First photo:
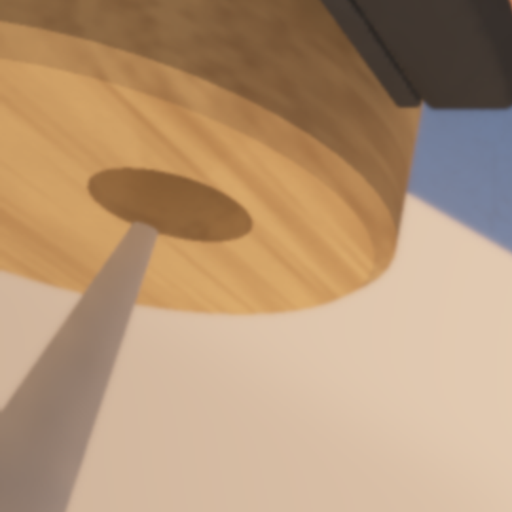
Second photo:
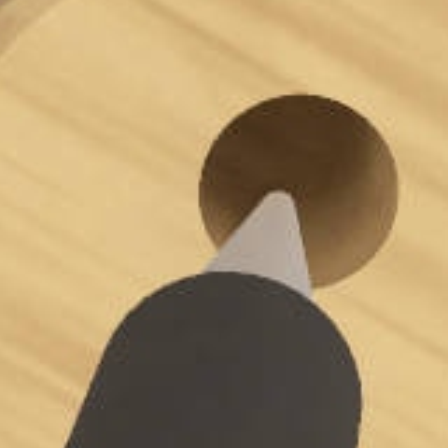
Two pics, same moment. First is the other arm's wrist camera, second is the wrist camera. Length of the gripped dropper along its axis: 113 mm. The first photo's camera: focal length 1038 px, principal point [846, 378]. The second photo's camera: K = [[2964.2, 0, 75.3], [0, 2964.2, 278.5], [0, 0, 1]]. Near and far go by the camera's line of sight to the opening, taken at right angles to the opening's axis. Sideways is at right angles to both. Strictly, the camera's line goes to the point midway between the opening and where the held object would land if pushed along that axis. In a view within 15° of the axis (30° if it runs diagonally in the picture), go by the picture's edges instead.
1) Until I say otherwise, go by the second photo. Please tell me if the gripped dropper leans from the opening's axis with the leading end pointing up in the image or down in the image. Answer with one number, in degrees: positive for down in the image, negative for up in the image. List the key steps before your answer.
Leading end at [278, 206]
30 mm back along its center line: [242, 345]
If it were straight, that would be at [315, 313]
The difference has a component of 32.9 px down in the image
At about 18.17 px/mm, that's 32.9 / 18.17 = 1.8 mm
Its rear end leans asin(1.8 / 30) = 3° that way, so its leading end points up in the image
So: -3
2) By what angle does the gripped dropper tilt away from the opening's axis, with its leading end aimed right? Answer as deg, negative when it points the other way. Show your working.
Leading end at [278, 206]
30 mm back along its center line: [242, 345]
If it were straight, that would be at [315, 313]
The difference has a component of 72.4 px left
At about 18.67 px/mm, that's 72.4 / 18.67 = 3.9 mm
Its rear end leans asin(3.9 / 30) = 7° that way, so its leading end points right
So: 7
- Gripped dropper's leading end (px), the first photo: [145, 229]
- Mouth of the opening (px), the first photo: [172, 207]
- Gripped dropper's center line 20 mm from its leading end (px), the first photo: [41, 434]
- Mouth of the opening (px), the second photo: [298, 193]
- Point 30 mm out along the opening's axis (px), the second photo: [339, 295]
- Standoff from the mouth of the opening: 2.9 mm
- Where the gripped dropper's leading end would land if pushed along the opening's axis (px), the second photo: [275, 198]
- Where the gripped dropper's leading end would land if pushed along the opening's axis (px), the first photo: [153, 200]
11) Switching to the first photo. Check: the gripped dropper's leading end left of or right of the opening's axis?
Left
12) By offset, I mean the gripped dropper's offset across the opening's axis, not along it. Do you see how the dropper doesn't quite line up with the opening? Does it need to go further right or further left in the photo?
It needs to go further right.
